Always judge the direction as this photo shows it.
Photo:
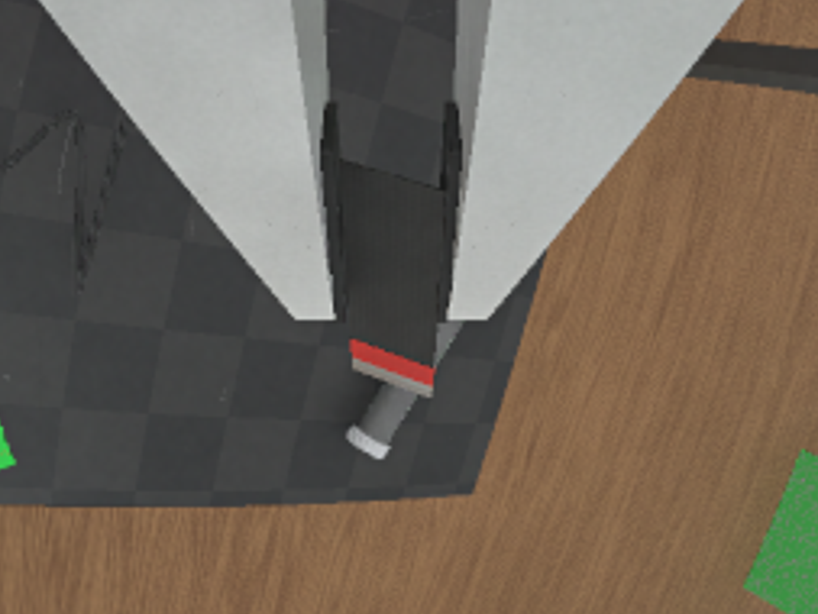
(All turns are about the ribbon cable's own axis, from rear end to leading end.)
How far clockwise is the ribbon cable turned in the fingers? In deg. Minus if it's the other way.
24

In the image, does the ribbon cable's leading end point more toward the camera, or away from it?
Away
